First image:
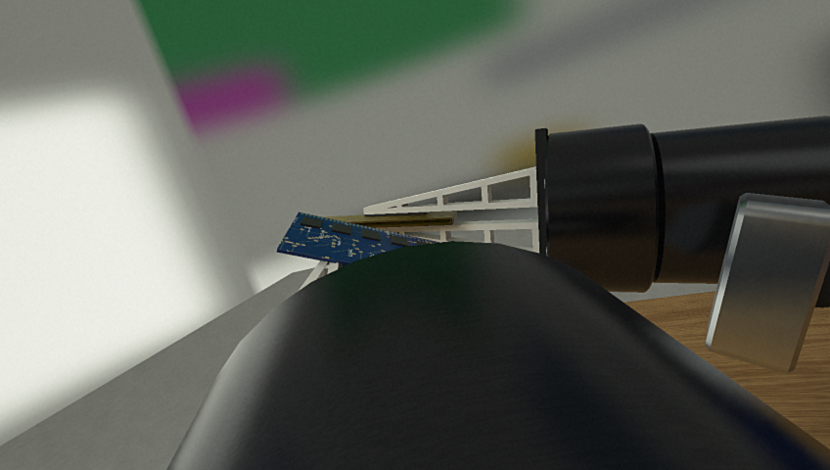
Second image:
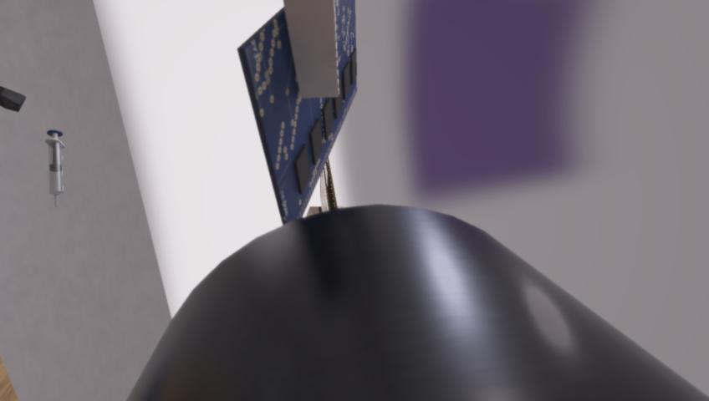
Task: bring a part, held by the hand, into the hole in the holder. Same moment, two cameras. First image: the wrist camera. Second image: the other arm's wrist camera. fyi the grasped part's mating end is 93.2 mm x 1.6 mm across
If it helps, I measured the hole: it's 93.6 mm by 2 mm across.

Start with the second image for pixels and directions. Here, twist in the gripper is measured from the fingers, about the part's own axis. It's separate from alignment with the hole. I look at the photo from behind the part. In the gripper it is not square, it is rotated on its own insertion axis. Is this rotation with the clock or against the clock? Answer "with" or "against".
with
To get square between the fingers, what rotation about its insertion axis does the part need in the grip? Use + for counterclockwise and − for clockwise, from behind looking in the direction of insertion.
14°
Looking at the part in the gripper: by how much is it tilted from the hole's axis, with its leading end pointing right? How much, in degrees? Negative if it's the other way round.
5
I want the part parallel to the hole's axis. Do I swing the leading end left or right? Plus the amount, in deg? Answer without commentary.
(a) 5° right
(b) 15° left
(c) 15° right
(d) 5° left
d
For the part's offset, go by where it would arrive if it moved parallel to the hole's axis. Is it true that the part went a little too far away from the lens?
No
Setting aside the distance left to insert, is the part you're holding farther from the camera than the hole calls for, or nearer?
Nearer
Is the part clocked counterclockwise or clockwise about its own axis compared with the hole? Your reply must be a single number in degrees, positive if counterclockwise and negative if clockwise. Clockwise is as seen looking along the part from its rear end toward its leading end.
-19
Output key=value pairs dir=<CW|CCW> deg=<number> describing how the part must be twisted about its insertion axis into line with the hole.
dir=CCW deg=19
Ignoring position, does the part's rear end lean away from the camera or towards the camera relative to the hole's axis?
towards
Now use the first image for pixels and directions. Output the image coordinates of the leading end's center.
(389, 232)
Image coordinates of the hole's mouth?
(370, 224)
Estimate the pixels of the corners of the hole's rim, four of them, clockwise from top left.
(299, 225), (446, 219), (446, 223), (300, 228)
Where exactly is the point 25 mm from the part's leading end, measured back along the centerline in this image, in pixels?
(393, 247)
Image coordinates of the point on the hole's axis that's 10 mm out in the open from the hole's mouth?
(364, 227)
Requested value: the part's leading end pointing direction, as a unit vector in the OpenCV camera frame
[-0.13, -0.29, 0.95]
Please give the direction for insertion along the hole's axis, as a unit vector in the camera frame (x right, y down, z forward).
[0.20, -0.20, 0.96]
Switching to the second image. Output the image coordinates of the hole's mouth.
(328, 184)
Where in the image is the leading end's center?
(329, 149)
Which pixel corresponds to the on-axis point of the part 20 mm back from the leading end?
(325, 103)
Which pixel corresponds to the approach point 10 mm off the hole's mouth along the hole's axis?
(329, 164)
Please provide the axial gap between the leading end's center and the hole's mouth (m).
0.0225 m
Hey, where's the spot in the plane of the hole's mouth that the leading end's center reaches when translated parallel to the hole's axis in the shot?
(328, 200)
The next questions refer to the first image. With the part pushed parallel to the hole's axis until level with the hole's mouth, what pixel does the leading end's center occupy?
(399, 225)
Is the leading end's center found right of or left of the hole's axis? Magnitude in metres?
right, 0.0174 m
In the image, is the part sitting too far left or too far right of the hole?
Right
